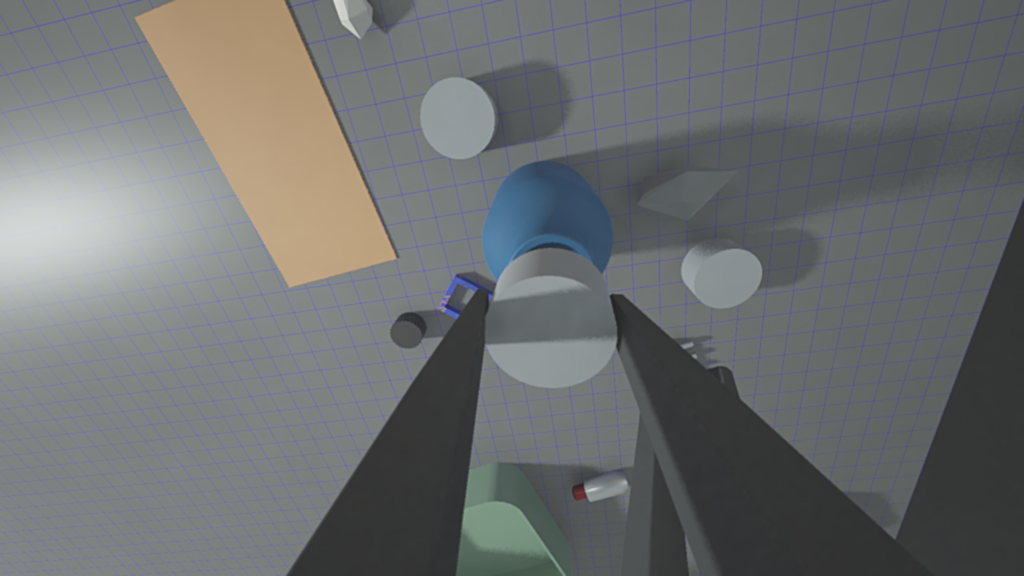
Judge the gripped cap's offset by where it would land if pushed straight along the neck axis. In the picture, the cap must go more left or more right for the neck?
More right

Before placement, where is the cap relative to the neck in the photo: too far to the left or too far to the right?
It's too far to the left.

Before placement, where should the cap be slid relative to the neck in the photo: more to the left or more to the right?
It should be slid more to the right.

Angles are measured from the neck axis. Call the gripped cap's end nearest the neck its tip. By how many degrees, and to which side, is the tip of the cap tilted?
4° to the right

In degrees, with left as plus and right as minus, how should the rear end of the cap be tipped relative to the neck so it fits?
-4°

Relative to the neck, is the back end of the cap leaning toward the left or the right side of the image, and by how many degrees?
Toward the left side, 4 degrees
